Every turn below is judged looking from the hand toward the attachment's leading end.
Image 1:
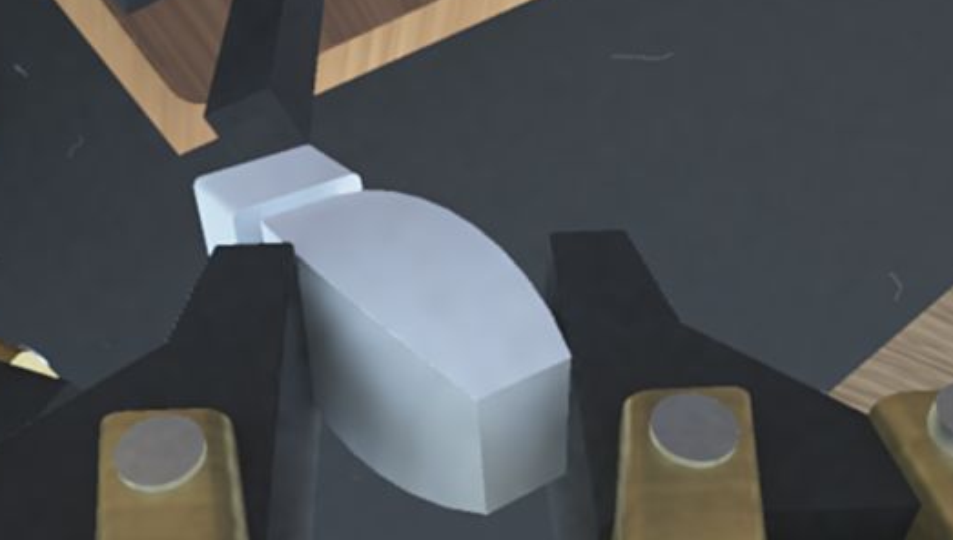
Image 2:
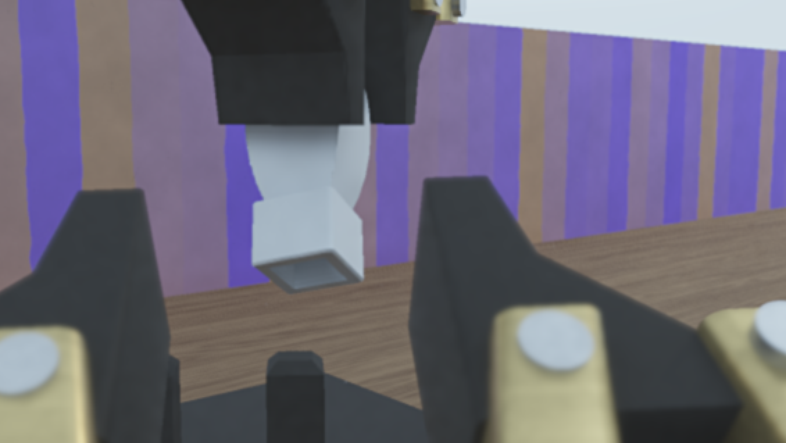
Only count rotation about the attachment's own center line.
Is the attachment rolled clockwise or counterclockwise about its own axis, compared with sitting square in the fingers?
Counterclockwise
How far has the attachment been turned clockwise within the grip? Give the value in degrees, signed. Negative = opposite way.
-4.0
